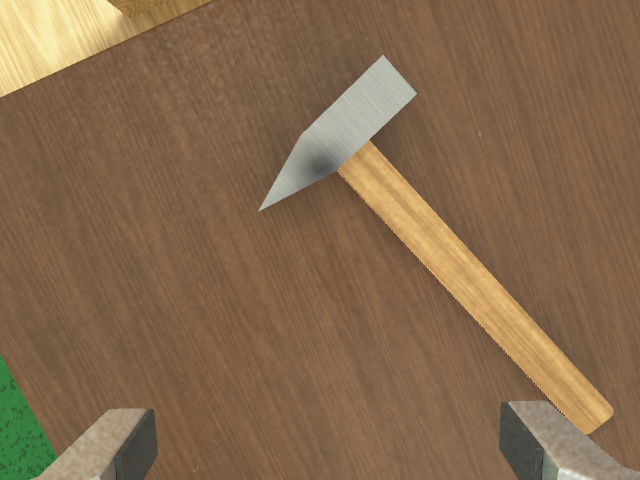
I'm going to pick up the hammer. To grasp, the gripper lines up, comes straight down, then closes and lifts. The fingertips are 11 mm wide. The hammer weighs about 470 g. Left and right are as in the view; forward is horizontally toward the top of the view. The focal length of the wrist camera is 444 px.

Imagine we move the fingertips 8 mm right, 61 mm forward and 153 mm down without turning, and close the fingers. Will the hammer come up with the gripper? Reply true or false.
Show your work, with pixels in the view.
Open fingertips: (272, 155) and (408, 151)
Their height above the table: 22 mm
Way in: clear.
The fingers overlap it by 4 mm from their tips.
Width at the pads: 41 mm
Once gripped, the pads press on it about 10° from head-on.
Weight: about 470 g
Center of mass: (358, 153), 20 mm horizontally from the middle of where it's gripped
The pads can hold that.
Answer: true
